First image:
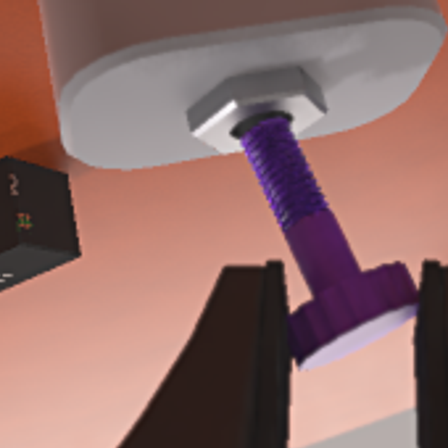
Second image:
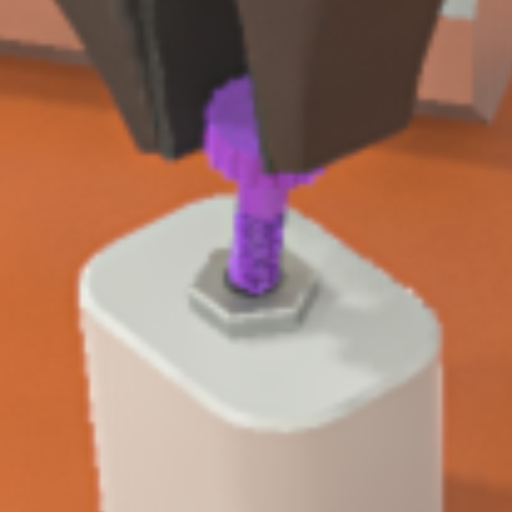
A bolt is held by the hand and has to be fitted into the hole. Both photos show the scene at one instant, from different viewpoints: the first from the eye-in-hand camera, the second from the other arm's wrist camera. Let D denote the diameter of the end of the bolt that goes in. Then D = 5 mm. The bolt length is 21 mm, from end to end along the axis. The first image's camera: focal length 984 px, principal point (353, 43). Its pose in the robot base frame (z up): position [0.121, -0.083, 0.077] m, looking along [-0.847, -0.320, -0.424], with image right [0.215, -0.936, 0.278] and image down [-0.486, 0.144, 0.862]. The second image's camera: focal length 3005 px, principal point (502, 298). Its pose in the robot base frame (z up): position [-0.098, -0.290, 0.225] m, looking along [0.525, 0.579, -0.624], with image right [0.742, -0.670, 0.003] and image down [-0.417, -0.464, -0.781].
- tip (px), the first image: (263, 131)
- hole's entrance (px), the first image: (262, 125)
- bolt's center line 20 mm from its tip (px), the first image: (359, 331)
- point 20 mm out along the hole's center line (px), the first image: (319, 340)
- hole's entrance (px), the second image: (253, 277)
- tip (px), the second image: (253, 273)
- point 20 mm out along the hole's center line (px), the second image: (243, 109)
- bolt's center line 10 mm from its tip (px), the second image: (262, 199)
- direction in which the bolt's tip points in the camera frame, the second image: [-0.14, 0.70, 0.70]
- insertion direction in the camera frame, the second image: [0.00, 0.78, 0.62]
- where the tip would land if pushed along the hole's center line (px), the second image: (253, 278)
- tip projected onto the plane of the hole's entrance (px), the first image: (262, 125)

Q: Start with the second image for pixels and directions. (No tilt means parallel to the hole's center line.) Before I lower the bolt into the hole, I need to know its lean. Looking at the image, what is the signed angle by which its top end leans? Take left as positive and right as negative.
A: -7°

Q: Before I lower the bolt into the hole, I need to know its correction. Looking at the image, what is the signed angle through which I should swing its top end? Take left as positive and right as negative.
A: 7°

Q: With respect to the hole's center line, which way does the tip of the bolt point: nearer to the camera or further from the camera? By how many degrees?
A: further, 7 deg

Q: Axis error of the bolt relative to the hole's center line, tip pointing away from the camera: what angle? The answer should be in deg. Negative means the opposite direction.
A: 7

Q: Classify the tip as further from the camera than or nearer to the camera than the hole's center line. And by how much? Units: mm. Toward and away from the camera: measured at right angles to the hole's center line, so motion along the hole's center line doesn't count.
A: 0.0 mm

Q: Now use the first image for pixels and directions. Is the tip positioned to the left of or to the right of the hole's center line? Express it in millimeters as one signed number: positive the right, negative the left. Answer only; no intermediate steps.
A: 0.0
